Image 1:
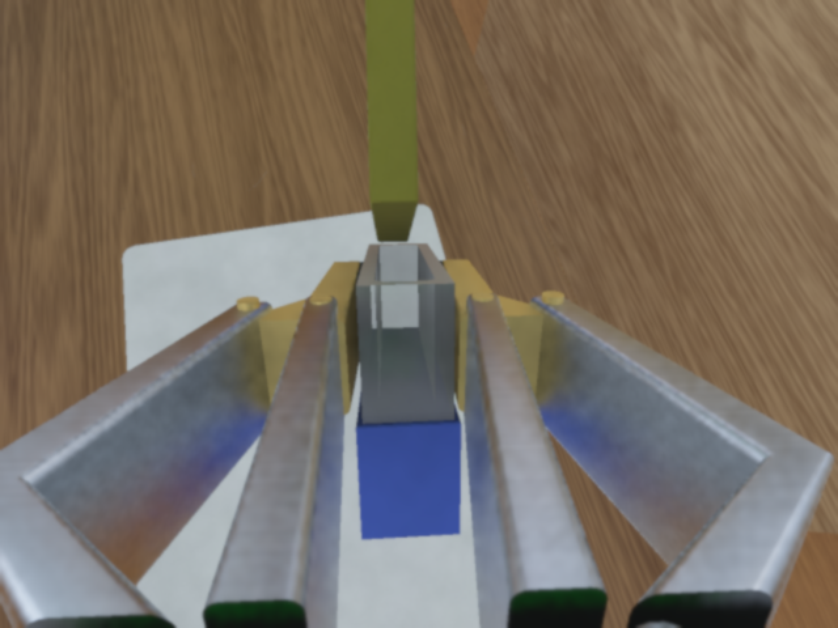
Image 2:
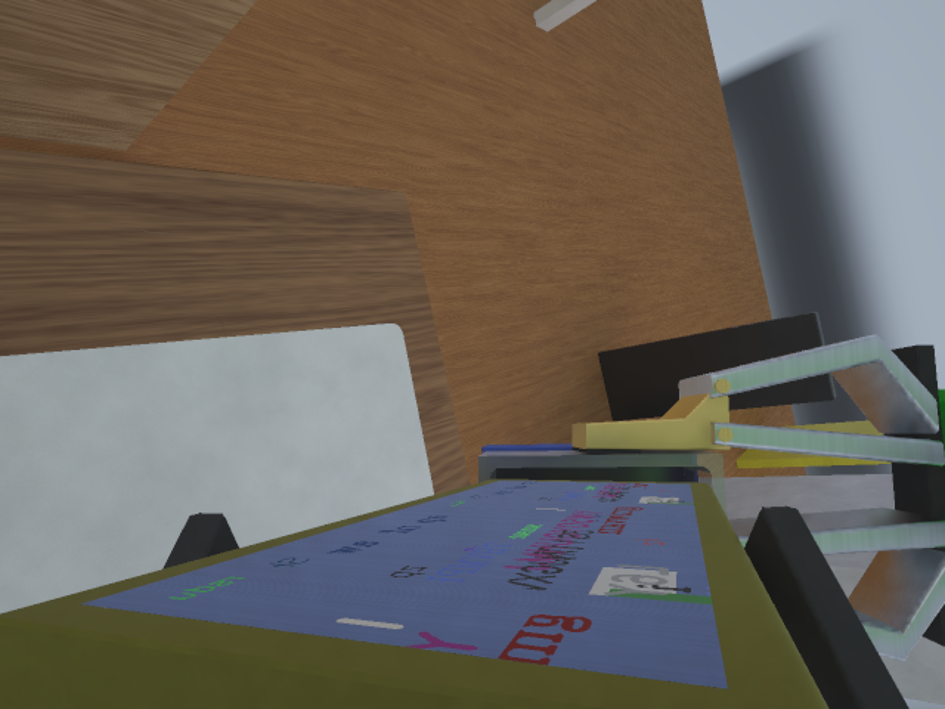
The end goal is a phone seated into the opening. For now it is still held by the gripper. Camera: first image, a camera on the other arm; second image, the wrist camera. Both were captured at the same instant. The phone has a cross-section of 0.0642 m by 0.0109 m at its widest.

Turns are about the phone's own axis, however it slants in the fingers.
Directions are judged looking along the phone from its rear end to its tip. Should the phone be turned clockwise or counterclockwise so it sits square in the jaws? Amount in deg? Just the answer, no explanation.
0 degrees
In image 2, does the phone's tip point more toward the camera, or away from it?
Away
